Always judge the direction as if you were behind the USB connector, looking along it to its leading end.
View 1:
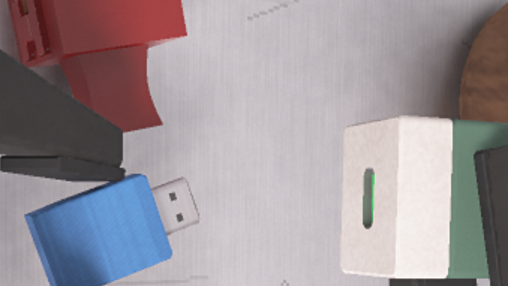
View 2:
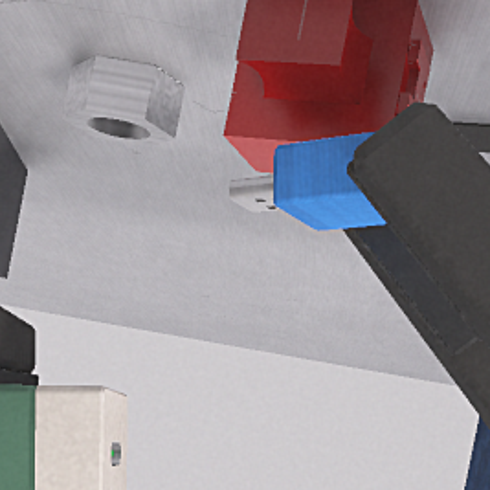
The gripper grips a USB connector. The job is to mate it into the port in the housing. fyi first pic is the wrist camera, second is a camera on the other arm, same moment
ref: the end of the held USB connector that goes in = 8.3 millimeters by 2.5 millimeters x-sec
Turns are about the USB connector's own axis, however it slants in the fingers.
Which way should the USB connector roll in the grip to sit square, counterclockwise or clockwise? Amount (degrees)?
counterclockwise, 3°
